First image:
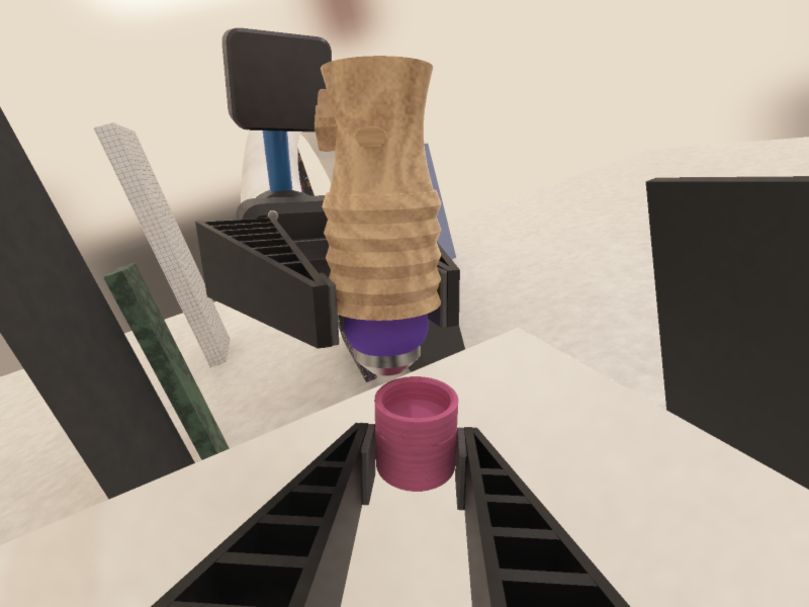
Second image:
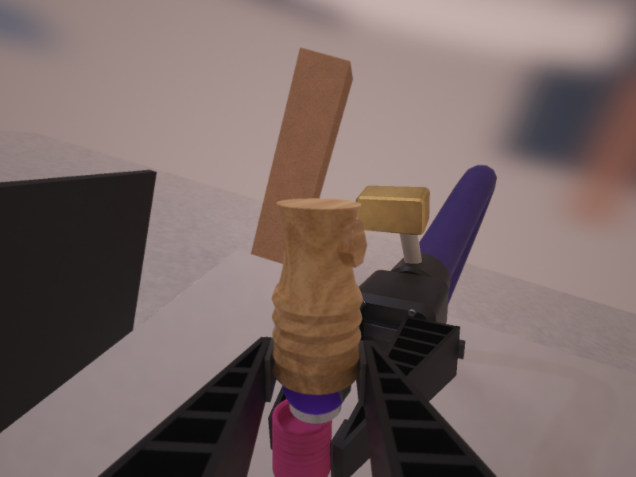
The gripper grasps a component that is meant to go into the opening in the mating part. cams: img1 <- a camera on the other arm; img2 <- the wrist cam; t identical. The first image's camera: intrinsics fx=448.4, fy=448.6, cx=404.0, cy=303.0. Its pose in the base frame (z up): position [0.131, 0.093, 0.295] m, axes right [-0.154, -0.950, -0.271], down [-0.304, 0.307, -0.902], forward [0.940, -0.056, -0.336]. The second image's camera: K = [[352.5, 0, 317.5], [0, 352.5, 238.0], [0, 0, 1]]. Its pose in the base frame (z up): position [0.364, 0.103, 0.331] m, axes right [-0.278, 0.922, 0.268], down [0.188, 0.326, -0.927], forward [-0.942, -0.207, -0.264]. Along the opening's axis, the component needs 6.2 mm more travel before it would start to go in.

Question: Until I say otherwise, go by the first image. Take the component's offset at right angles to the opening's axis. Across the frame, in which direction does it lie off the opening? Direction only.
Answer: left
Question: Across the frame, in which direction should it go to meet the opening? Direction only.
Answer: right
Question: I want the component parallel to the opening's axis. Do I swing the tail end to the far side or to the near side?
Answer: Near side
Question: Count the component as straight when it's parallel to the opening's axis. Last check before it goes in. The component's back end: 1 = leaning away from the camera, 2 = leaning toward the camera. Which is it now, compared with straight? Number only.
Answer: 1
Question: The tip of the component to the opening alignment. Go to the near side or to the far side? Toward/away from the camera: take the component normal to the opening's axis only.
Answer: Near side
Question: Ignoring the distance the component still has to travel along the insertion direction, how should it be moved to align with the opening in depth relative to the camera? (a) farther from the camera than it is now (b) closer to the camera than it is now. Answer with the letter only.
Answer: b
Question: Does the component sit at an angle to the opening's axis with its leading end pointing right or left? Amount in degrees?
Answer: Right, 1°
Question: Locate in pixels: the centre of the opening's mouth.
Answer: (416, 396)
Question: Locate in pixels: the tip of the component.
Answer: (387, 367)
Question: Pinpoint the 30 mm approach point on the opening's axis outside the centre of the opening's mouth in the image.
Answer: (417, 298)
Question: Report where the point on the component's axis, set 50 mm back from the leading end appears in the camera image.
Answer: (381, 195)
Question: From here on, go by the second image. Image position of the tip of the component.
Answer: (315, 414)
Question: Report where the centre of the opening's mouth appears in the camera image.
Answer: (302, 413)
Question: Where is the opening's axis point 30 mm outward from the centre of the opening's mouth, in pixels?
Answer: (303, 344)
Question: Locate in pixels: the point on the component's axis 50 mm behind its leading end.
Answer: (317, 290)
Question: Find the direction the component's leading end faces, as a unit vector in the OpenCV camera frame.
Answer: [-0.02, 0.98, 0.22]
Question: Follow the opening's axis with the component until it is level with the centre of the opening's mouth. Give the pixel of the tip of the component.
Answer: (315, 429)
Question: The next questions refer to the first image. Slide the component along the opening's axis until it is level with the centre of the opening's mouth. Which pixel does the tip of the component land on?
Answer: (387, 386)
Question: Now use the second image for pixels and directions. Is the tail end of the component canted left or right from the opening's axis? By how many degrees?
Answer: 0°
